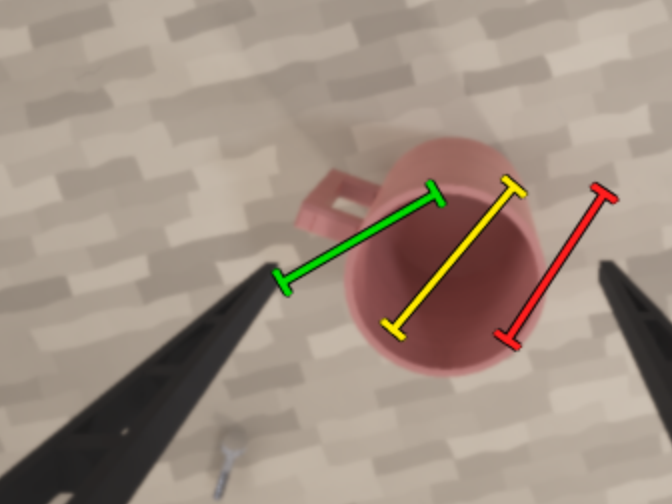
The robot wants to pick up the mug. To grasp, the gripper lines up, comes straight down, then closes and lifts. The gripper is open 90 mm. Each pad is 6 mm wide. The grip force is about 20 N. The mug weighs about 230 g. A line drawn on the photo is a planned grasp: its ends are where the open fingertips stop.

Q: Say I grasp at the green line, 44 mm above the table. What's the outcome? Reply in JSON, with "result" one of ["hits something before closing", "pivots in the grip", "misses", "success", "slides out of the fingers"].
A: {"result": "success"}
